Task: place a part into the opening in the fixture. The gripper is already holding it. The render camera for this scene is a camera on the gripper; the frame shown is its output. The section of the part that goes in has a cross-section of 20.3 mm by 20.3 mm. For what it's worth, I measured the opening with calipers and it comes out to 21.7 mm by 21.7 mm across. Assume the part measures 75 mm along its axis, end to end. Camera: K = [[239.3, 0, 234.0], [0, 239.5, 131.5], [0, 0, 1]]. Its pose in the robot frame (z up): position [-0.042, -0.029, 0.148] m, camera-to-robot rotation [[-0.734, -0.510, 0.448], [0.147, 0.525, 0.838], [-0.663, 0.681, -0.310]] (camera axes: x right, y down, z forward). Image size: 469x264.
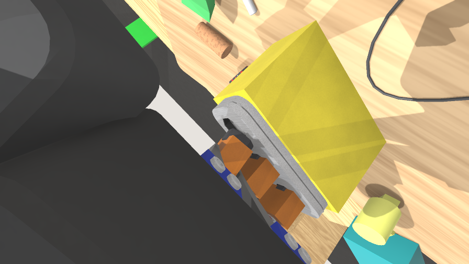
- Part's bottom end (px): (241,137)
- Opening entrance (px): (234,129)
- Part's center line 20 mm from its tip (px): (225,159)
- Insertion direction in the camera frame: [0.66, -0.68, 0.31]
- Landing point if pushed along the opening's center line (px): (242,136)
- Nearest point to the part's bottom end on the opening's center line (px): (233,131)
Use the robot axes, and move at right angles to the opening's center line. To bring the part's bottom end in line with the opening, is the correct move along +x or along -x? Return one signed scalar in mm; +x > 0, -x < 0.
+8
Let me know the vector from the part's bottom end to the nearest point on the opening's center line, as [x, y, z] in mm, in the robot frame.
[7.6, -1.2, 0.0]
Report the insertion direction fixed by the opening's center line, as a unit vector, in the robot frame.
[0.00, 0.00, -1.00]
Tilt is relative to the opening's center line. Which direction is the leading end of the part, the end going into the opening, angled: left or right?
left
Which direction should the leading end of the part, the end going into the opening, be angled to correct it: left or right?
right
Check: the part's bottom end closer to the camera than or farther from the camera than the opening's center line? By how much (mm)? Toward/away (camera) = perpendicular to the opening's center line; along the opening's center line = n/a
Can't tell exactly from this view: probably between 10 mm closer and 1 mm farther. I'd look again from closer, or from another side.
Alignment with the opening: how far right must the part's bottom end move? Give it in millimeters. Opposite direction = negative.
-7
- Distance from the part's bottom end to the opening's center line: 8 mm
